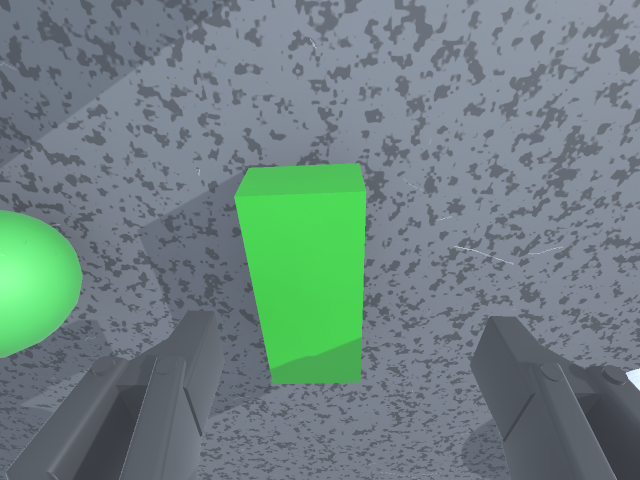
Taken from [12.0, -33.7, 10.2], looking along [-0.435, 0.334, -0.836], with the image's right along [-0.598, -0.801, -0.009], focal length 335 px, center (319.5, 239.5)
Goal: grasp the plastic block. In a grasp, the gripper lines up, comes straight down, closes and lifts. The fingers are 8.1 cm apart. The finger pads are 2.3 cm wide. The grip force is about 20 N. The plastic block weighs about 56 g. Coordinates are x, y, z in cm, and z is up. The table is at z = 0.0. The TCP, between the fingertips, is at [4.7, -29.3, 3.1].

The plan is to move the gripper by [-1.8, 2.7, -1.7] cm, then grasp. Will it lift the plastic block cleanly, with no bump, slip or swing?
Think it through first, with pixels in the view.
Open fingertips: [215, 355] and [415, 358]
Their height above the table: 1.4 cm
Way in: clear.
The fingers overlap it by 0.7 cm from their tips.
Width at the pads: 3.6 cm
Once gripped, the pads press on it head-on.
Weight: about 56 g
Center of mass: [310, 287], 3.4 cm horizontally from the middle of where it's gripped
The pads can hold that.
Answer: Yes.
